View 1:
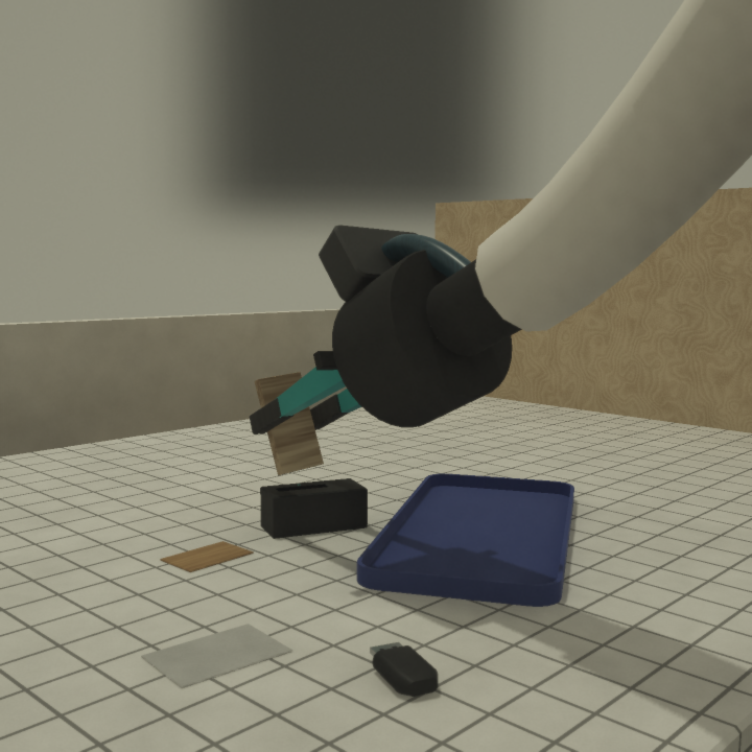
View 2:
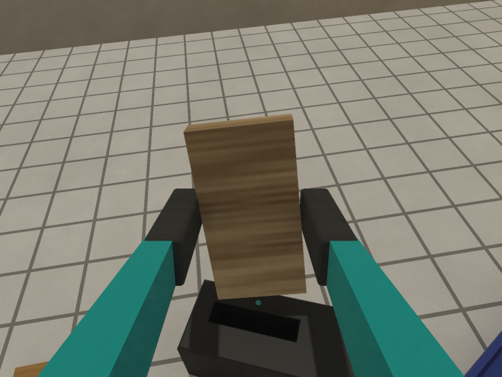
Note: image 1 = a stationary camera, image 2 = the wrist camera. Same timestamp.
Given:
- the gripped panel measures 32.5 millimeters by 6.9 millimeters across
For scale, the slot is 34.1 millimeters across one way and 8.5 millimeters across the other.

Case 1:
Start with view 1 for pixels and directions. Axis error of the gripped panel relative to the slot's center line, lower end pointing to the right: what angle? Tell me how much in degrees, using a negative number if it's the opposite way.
14
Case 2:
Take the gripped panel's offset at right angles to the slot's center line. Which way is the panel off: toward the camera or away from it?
Away from the camera, 8 mm.
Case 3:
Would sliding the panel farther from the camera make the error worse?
Yes
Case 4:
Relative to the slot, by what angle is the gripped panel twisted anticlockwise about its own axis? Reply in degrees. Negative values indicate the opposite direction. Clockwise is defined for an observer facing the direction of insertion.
14
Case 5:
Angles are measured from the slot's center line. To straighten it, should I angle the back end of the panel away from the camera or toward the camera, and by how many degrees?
Toward the camera, 14 degrees
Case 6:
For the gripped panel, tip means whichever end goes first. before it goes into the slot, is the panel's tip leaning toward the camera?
yes
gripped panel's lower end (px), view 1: [301, 469]
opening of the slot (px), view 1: [302, 487]
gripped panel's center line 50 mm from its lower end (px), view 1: [282, 397]
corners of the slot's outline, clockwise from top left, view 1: [275, 488], [324, 483], [328, 486], [279, 491]
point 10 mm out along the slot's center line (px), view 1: [302, 472]
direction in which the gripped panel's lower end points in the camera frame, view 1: [0.26, 0.96, -0.09]
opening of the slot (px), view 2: [253, 320]
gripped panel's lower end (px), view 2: [262, 290]
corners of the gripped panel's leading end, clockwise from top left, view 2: [220, 287], [304, 281], [306, 293], [218, 299]
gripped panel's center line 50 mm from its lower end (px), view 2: [244, 167]
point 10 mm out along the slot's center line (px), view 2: [252, 307]
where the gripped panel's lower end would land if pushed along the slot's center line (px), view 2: [262, 303]
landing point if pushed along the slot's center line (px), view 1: [301, 484]
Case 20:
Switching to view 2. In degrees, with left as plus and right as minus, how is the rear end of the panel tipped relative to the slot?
+3°
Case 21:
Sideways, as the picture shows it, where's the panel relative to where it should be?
Too far right
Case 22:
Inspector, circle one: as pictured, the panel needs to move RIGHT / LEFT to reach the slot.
Left
